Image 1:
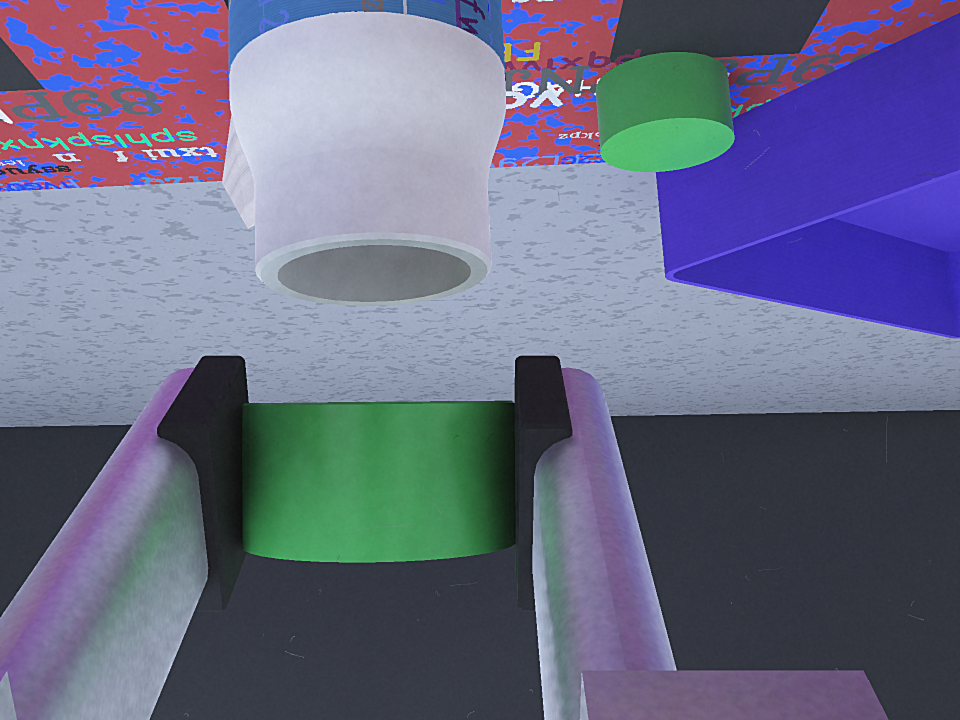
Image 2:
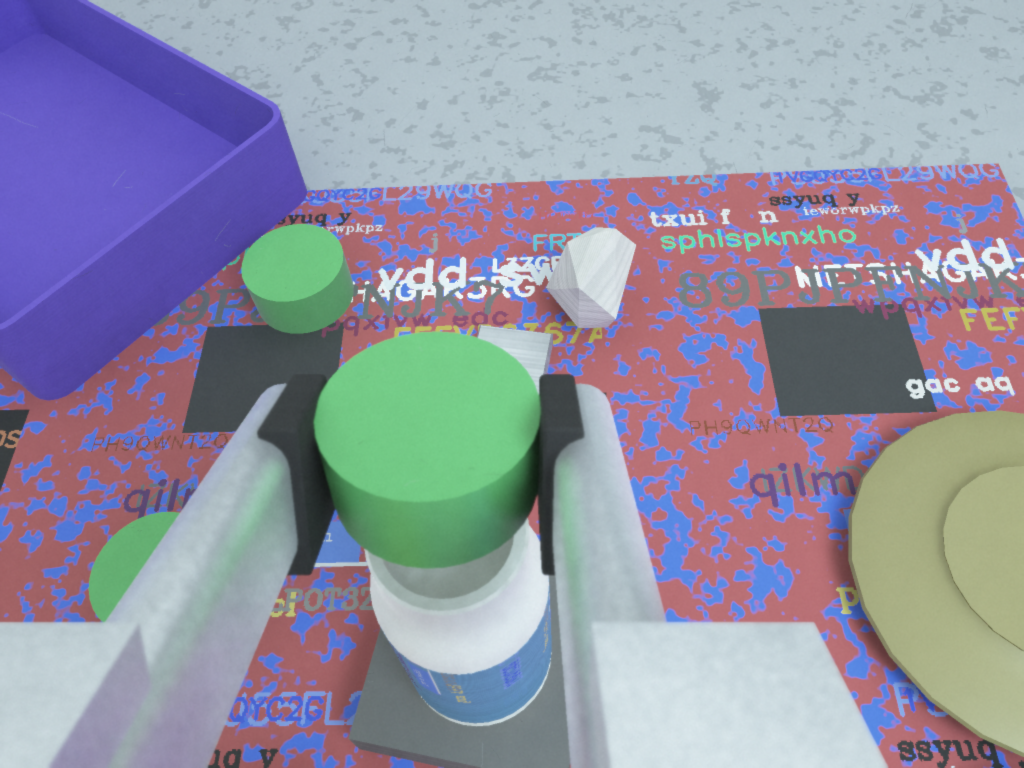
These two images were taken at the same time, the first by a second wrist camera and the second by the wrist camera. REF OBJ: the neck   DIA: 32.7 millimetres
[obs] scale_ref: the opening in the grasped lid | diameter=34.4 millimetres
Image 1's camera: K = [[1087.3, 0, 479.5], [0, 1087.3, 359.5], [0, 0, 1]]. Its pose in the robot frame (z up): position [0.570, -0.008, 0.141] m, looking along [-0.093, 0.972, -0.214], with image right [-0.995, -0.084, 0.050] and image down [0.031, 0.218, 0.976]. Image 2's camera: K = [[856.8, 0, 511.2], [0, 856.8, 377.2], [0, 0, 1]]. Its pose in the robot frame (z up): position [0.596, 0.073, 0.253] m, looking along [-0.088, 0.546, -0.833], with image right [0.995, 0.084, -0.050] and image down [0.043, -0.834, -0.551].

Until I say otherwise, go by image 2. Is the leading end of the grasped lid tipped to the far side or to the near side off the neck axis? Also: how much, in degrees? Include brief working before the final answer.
Leading end at (436, 479)
10 mm back along its center line: (432, 444)
If it were straight, that would be at (429, 453)
The difference has a component of 7.9 px to the far side
At about 5.03 px/mm, that's 7.9 / 5.03 = 1.6 mm
Its tail end leans asin(1.6 / 10) = 9° that way, so its leading end points to the near side
Answer: Near side, 9 degrees

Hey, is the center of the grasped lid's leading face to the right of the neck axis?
Yes

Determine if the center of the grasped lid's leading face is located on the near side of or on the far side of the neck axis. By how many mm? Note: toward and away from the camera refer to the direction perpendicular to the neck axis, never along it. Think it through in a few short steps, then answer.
Image 2: leading end at (436, 479), neck at (446, 532)
Image 1: leading end at (380, 402), neck at (375, 275)
Let g be the gap along the axis, d the offset away from image 2's camera, and s the offset to the right in image 2
s ≈ 0.9 mm
In image 2 it looks 9.6 mm out along the axis: 0.41 g + 0.91 d - 0.01 s = 9.6
In image 1 it looks 17.4 mm out along the axis: 0.96 g + 0.27 d + 0.11 s = 17.4
Solving: g = 17.2 mm, d = 2.8 mm
Answer: Far side, 2.8 mm
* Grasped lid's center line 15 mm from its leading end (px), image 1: (380, 510)
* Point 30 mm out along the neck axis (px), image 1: (381, 491)
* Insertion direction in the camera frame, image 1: [-0.05, -0.98, 0.21]
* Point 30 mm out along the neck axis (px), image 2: (425, 460)
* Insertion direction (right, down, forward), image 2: [0.05, 0.55, 0.83]
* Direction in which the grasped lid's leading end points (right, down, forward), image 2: [0.01, 0.69, 0.73]
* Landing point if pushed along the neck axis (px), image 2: (447, 518)
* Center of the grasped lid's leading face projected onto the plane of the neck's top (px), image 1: (376, 281)

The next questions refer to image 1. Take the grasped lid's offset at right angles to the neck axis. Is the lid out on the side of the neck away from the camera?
Yes

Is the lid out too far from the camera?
Yes
